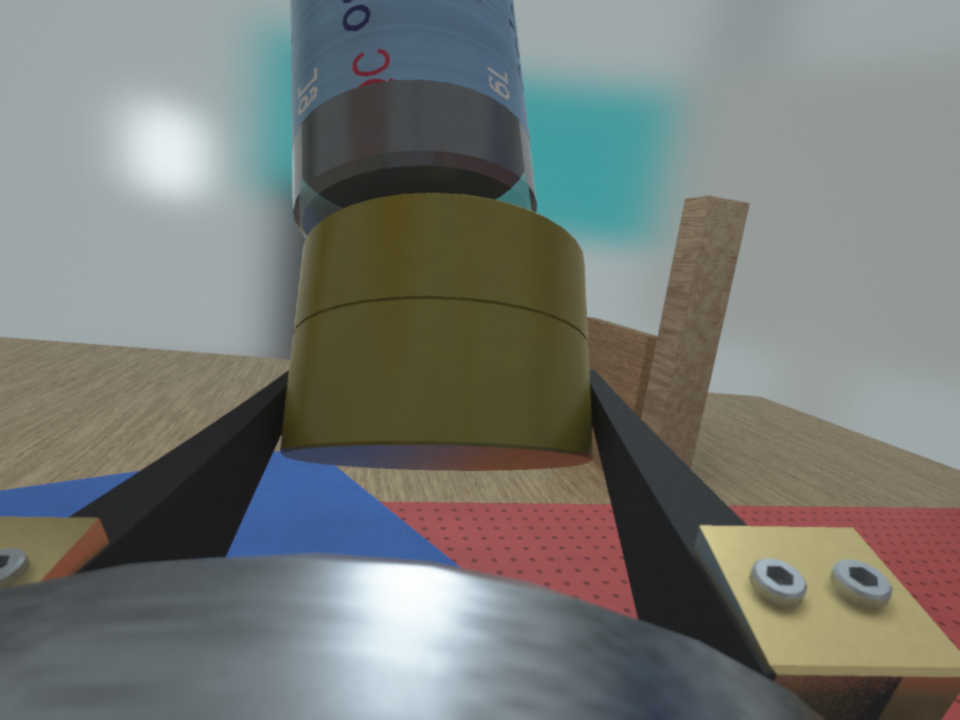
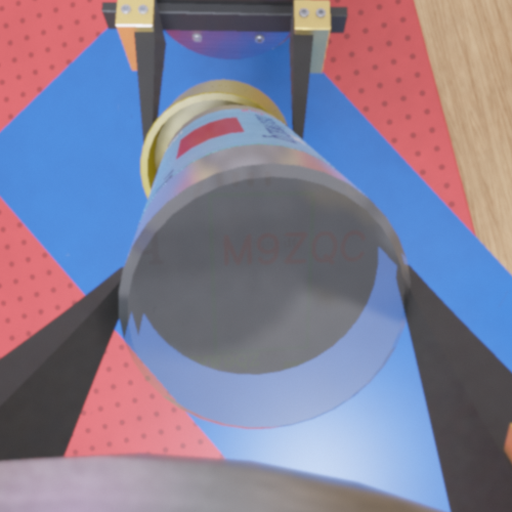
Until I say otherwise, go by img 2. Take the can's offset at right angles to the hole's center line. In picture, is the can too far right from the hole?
Yes
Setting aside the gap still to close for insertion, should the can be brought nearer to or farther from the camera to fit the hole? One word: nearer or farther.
farther
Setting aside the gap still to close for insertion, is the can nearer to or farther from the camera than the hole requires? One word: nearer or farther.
nearer
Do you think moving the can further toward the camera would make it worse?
Yes
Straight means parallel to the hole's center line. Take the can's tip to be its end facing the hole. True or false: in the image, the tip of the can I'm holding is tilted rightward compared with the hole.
False
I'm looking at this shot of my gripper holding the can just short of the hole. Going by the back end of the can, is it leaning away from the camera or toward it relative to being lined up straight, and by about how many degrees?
Toward the camera, 4°
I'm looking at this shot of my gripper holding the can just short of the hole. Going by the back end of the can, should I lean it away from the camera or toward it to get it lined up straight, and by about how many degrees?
Away from the camera, 4°
